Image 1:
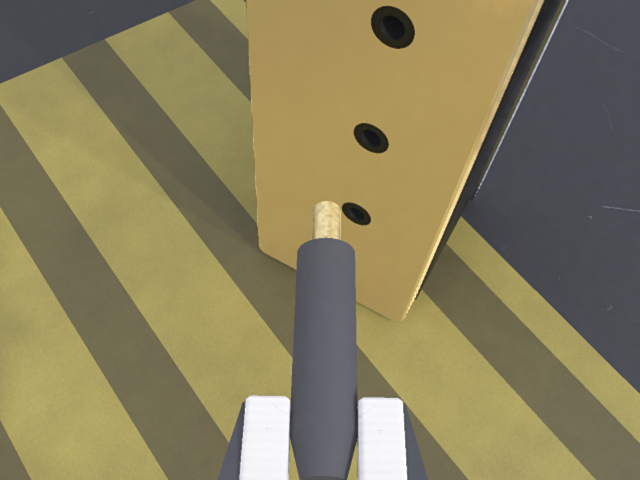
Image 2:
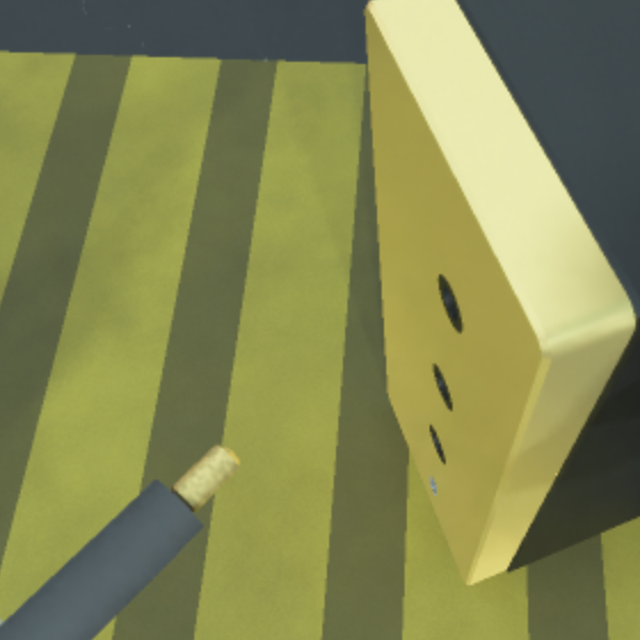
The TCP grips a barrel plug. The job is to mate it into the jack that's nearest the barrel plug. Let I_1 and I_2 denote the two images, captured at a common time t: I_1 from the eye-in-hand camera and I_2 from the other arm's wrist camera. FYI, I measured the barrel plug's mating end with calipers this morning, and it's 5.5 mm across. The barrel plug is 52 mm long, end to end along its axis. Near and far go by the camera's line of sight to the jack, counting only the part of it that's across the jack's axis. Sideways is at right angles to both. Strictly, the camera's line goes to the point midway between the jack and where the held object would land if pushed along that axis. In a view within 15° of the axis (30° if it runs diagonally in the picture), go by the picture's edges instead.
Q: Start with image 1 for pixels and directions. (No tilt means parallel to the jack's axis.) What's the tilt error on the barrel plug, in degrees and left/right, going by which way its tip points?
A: 25.5° left

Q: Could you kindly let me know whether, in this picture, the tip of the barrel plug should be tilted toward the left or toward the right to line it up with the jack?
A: The tip should be tilted toward the right.

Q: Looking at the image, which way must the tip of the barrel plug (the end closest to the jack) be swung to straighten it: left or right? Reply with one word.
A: right

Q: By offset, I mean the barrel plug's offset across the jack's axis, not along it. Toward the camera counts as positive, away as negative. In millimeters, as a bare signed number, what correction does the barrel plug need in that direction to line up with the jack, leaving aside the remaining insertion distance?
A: 7.3

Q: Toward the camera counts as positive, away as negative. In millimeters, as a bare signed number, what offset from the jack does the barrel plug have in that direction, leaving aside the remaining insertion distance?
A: -7.3

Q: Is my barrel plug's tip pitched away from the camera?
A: Yes.

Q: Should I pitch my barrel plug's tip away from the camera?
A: No.

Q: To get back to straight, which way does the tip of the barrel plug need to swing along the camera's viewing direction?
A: Toward the camera

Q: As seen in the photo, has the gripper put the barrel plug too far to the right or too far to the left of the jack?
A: It has put it too far to the right.
